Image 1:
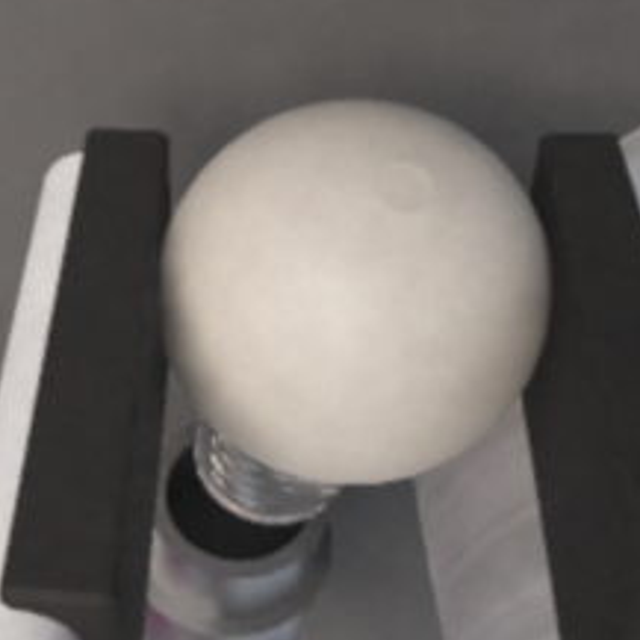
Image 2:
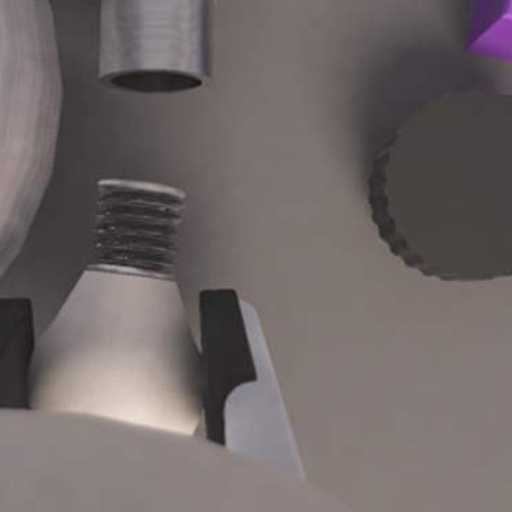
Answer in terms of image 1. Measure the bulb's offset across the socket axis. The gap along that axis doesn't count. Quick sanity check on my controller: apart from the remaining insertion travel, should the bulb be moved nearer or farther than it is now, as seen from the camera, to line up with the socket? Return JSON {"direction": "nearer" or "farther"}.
{"direction": "farther"}
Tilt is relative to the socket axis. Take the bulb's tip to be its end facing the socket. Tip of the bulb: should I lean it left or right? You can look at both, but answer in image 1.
Right.
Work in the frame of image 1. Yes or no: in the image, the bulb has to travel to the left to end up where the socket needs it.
Yes
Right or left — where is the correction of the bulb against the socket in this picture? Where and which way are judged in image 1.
Left
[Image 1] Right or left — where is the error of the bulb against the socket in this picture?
Right
